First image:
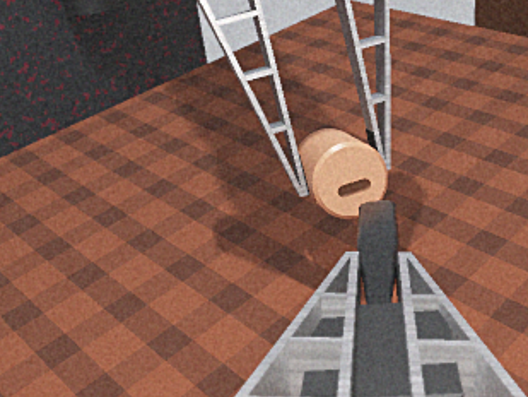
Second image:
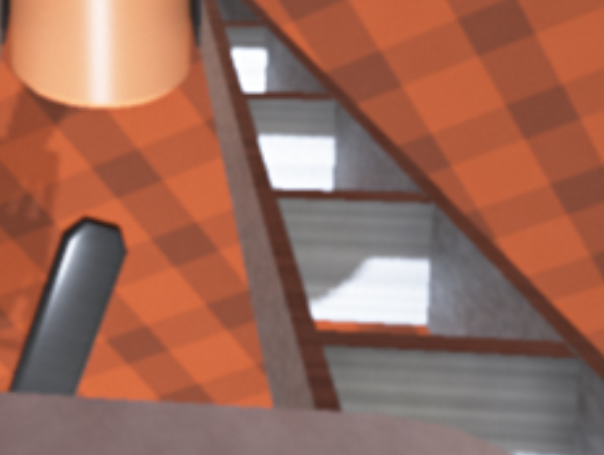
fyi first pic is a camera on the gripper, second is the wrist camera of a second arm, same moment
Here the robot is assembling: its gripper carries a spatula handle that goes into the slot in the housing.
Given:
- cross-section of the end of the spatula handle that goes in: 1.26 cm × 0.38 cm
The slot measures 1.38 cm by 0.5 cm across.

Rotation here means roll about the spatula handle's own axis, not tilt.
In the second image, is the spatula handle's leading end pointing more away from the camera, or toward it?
Toward

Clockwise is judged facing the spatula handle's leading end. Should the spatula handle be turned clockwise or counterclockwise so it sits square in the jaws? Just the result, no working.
Counterclockwise

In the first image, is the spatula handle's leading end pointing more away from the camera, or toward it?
Away
